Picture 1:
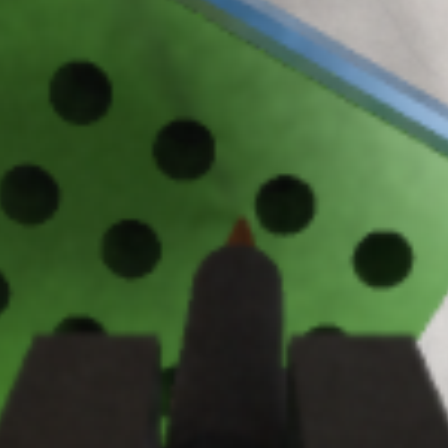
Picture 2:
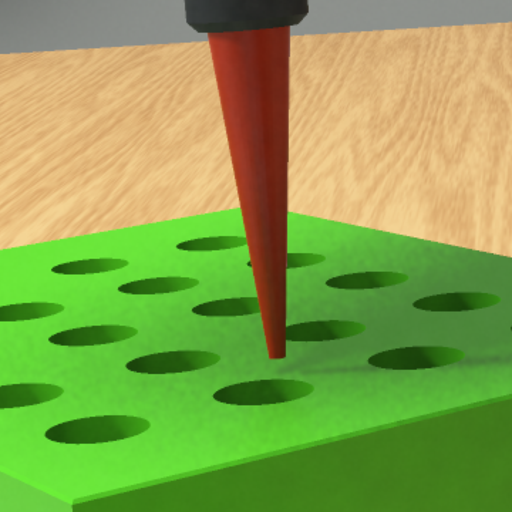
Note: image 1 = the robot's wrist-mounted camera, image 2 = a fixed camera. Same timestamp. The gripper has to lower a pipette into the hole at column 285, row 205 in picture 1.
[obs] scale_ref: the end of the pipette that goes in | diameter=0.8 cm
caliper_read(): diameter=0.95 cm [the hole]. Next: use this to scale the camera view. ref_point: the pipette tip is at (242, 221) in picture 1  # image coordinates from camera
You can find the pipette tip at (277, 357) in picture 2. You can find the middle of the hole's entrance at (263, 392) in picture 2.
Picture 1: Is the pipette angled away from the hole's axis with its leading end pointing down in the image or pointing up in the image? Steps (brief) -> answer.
Leading end at (242, 221)
50 mm back along its center line: (234, 333)
If it were straight, that would be at (248, 319)
The difference has a component of 13.7 px down in the image
At about 8.22 px/mm, that's 13.7 / 8.22 = 1.7 mm
Its back end leans asin(1.7 / 50) = 2° that way, so its leading end points up in the image
Final answer: Up
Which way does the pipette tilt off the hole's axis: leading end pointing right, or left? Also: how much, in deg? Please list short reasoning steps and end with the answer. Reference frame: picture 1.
Leading end at (242, 221)
50 mm back along its center line: (234, 333)
If it were straight, that would be at (248, 319)
The difference has a component of 14.2 px left
At about 8.61 px/mm, that's 14.2 / 8.61 = 1.6 mm
Its back end leans asin(1.6 / 50) = 2° that way, so its leading end points right
Final answer: Right, 2 deg
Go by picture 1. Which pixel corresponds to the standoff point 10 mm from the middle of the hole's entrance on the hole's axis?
(288, 220)
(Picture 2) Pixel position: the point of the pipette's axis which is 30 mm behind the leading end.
(250, 47)
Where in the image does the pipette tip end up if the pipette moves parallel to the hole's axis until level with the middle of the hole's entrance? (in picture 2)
(278, 373)
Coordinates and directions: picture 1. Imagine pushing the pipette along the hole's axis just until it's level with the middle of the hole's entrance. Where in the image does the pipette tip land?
(242, 219)
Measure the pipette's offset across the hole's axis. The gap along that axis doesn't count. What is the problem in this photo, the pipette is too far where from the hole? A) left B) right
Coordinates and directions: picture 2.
B
